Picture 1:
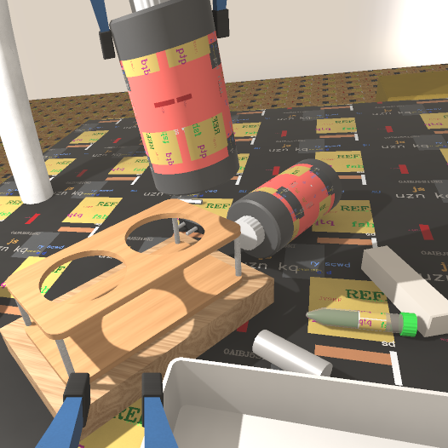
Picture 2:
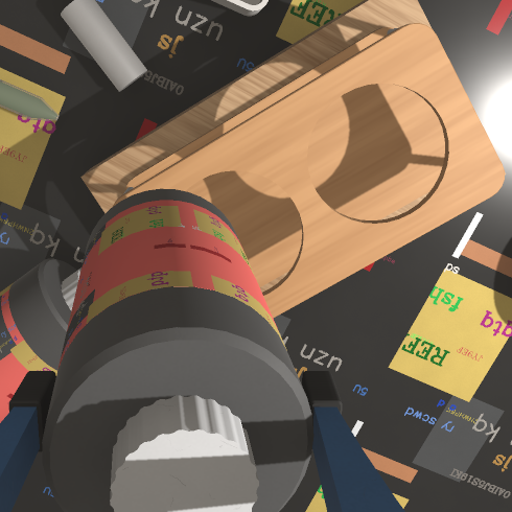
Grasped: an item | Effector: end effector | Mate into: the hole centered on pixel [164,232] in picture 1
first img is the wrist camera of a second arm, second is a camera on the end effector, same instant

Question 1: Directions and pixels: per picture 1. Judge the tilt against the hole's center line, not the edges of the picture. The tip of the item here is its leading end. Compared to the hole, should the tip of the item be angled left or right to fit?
Left.

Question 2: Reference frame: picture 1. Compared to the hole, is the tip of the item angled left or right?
Right.

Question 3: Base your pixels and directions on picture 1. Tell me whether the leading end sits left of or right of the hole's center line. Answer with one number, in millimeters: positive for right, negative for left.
30

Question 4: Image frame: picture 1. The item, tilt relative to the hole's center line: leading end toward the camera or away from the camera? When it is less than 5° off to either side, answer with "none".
none

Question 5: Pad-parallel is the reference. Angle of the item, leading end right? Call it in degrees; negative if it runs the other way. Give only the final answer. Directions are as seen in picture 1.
7.0
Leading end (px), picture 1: [197, 177]
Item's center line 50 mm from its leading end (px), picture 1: [181, 111]
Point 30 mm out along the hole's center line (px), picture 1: [159, 199]
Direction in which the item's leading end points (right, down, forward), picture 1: [0.28, 0.83, 0.48]
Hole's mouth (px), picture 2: [234, 238]
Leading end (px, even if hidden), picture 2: [163, 262]
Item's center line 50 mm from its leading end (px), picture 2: [169, 319]
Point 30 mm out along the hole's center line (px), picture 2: [236, 258]
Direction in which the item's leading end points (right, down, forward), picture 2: [-0.12, -0.29, 0.95]
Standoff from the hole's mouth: 44 mm
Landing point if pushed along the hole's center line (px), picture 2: [171, 232]
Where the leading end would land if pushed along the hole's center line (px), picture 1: [201, 227]

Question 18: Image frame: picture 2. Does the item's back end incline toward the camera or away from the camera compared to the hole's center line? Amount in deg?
Away, 2.8°

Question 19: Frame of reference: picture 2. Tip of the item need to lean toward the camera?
No
